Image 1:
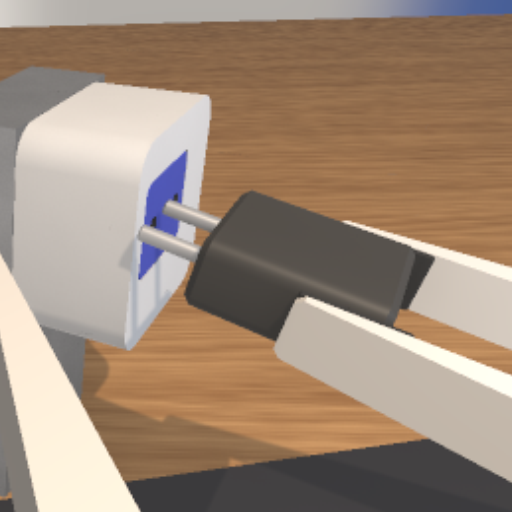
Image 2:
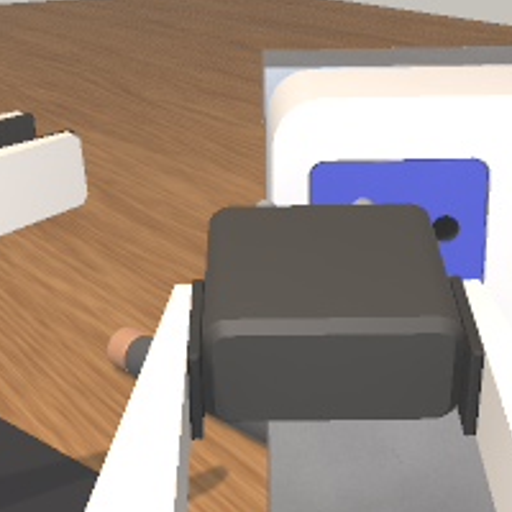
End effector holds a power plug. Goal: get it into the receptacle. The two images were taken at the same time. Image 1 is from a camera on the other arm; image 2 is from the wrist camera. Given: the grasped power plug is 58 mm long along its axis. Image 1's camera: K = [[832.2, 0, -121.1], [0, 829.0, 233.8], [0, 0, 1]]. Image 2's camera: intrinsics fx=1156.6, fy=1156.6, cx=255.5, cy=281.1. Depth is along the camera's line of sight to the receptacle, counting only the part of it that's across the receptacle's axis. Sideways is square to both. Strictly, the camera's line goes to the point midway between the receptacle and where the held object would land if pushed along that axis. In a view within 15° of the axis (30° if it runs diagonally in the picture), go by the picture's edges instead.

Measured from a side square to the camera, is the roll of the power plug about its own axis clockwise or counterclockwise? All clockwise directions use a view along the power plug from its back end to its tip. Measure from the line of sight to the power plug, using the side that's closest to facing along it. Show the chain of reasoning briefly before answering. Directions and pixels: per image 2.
Across its tip, its midline runs from [255, 208] to [373, 206]
Square to the camera, that would run from [255, 214] to [372, 200]
So it's rolled about 6° clockwise
=> Clockwise
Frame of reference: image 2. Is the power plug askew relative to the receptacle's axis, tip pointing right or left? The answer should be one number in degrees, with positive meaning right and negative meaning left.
+4
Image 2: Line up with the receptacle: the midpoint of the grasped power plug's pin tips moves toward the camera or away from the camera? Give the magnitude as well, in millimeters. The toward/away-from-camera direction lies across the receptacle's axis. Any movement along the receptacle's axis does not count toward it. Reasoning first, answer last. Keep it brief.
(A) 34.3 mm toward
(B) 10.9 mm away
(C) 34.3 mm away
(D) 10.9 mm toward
Image 2: tip at [314, 207], receptacle at [397, 229]
Image 1: tip at [153, 218], receptacle at [164, 213]
Let g be the gap along the axis, d the offset away from image 2's camera, and s the offset to the right in image 2
s ≈ -14.2 mm
In image 2 it looks -10.8 mm out along the axis: 0.33 g + 0.94 d + 0.09 s = -10.8
In image 1 it looks -2.4 mm out along the axis: 0.97 g + 0.17 d + 0.18 s = -2.4
Solving: g = 2.1 mm, d = -10.9 mm
=> B
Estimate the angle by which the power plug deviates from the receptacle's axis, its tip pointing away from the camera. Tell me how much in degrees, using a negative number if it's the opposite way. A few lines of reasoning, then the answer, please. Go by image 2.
Tip at [314, 207]
50 mm back along its center line: [329, 349]
If it were straight, that would be at [335, 296]
The difference has a component of 49.8 px away from the camera
At about 5.87 px/mm, that's 49.8 / 5.87 = 8.5 mm
Its back end leans asin(8.5 / 50) = 10° that way, so its tip points toward the camera
=> -10
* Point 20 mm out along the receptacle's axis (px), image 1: [238, 228]
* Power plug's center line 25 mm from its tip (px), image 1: [249, 255]
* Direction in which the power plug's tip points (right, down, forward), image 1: [-0.81, -0.38, 0.45]
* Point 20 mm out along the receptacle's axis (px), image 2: [412, 262]
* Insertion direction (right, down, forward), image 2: [-0.02, -0.34, 0.94]
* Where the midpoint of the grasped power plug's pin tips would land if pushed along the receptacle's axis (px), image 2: [313, 204]
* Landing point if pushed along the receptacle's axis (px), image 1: [145, 217]
